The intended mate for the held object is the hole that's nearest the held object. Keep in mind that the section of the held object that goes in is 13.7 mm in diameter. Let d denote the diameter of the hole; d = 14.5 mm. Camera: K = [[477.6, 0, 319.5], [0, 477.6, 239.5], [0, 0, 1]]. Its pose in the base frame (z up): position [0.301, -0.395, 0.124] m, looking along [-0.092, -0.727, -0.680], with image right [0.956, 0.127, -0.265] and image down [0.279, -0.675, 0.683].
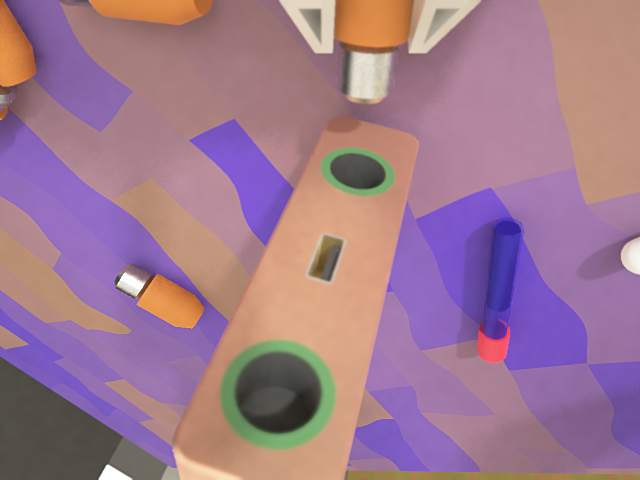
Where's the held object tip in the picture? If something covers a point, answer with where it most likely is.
x=363, y=95
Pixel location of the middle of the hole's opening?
x=357, y=170
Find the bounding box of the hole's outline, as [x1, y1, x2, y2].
[329, 153, 385, 189]
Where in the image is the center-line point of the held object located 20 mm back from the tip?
x=372, y=6
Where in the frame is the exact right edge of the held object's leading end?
x=383, y=97
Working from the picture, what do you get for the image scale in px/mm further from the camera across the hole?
2.4
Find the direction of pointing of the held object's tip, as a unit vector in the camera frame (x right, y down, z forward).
[-0.04, 0.78, 0.62]
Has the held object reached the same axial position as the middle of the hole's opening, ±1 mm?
no
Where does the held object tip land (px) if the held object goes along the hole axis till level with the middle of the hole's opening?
x=352, y=148
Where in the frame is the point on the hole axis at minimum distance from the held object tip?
x=370, y=117
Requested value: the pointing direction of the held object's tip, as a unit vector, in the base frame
[0.12, -0.98, 0.13]
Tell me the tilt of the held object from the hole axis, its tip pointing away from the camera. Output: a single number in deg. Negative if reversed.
-8
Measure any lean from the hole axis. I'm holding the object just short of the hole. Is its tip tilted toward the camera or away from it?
Toward the camera.
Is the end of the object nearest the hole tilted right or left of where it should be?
right
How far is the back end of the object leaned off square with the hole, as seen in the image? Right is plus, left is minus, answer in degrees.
-6°
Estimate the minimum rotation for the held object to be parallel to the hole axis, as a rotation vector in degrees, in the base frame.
[7, 0, -7]
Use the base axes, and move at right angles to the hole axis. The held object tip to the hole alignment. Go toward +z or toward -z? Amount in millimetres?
+z, 8.6 mm
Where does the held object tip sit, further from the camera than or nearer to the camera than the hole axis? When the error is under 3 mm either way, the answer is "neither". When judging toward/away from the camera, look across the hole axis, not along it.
further
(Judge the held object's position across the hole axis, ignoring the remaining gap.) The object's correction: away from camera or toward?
Toward the camera.
